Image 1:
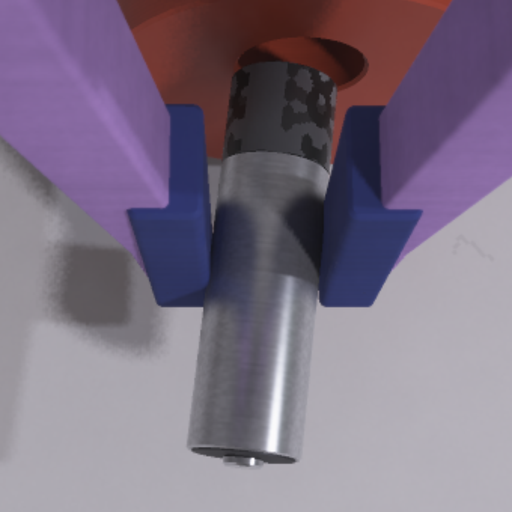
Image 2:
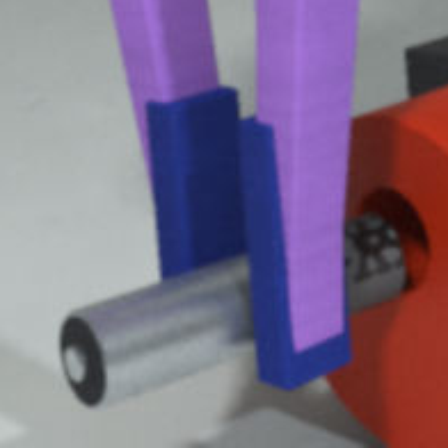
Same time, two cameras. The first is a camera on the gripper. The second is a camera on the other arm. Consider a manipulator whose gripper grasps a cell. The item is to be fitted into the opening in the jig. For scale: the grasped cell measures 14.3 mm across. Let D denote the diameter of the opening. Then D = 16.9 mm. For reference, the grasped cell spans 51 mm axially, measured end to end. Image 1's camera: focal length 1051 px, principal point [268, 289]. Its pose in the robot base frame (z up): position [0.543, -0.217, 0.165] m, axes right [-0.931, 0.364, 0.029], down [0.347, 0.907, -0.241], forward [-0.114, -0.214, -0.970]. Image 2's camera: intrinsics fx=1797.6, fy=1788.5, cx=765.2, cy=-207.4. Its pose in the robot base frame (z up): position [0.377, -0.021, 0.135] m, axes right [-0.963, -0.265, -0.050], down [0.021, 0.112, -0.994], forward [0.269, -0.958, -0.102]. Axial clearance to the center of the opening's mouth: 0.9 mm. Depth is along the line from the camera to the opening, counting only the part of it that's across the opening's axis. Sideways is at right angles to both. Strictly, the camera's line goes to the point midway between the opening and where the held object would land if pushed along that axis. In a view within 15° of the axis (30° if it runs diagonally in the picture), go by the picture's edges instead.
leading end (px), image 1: [284, 83]
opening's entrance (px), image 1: [301, 69]
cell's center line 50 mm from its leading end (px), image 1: [243, 456]
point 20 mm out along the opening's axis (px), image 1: [303, 213]
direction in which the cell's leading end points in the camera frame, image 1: [0.10, -0.96, 0.25]
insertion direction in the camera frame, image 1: [-0.01, -0.97, 0.24]
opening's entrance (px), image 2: [391, 240]
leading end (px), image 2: [379, 256]
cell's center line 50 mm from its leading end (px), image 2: [81, 361]
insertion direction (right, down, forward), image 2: [0.59, -0.11, 0.80]
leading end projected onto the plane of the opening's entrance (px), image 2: [384, 254]
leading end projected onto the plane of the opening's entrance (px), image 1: [284, 77]

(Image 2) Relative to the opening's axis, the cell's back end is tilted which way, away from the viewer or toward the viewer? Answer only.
away

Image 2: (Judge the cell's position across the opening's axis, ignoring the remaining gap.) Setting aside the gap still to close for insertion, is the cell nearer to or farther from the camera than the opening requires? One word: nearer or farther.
farther

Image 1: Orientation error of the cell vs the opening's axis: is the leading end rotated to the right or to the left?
right

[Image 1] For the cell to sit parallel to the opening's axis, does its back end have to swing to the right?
yes
